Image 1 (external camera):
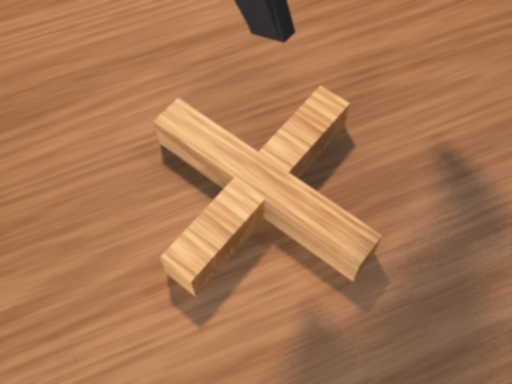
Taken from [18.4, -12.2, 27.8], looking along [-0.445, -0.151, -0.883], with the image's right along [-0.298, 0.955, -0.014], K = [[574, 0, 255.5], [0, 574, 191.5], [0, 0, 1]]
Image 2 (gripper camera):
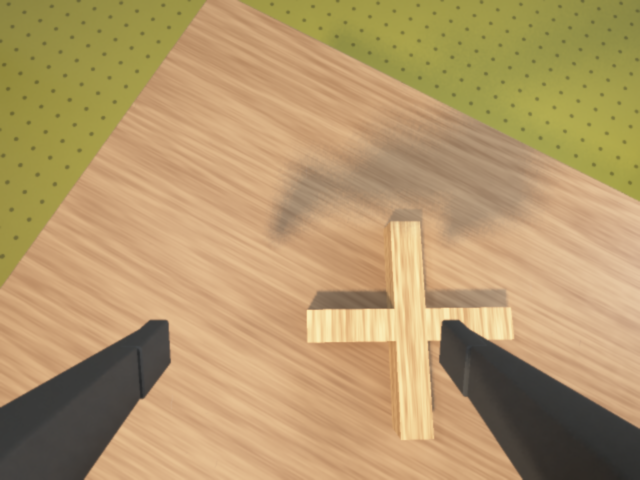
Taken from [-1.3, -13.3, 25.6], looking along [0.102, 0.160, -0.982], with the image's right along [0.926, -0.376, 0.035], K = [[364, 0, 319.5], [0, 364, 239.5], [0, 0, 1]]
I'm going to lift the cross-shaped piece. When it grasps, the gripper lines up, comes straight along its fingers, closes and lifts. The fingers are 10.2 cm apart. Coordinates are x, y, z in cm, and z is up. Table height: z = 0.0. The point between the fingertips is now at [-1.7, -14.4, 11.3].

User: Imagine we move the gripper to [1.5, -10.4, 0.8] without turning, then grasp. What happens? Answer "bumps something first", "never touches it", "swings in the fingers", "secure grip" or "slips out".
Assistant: bumps something first

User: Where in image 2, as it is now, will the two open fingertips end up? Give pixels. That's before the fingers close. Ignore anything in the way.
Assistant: [254, 254] and [401, 255]
